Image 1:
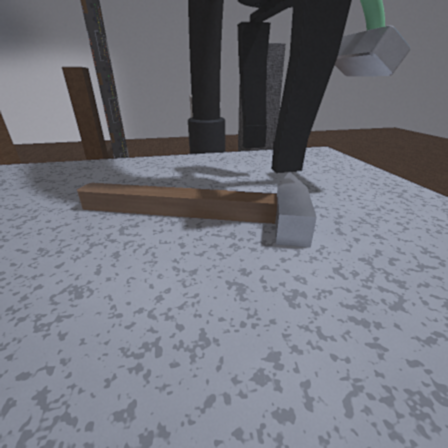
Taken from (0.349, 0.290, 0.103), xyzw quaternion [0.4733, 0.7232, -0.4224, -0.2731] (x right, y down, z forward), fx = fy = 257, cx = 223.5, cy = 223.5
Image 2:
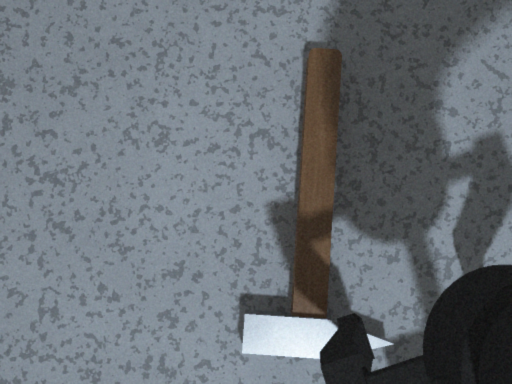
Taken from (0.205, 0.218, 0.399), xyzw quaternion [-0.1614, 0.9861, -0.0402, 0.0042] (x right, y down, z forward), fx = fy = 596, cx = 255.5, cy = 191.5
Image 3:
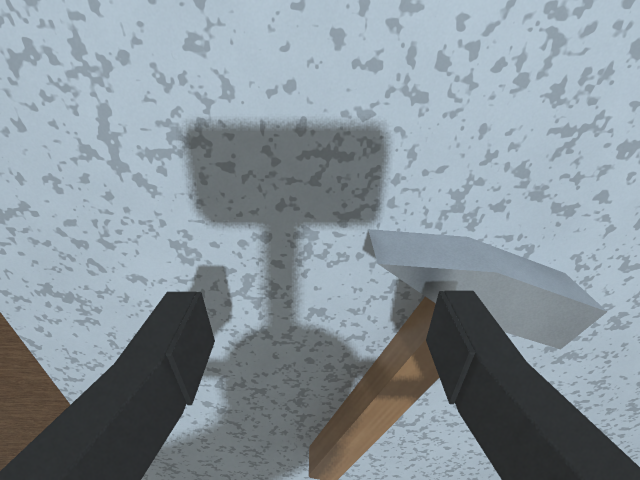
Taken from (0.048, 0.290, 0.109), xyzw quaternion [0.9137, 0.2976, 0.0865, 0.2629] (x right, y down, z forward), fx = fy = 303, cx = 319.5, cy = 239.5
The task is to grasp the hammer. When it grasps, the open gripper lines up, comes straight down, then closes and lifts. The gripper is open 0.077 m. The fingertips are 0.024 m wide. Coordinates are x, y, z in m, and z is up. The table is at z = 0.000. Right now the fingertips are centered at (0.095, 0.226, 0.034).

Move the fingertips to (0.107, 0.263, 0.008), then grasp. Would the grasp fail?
Yes.
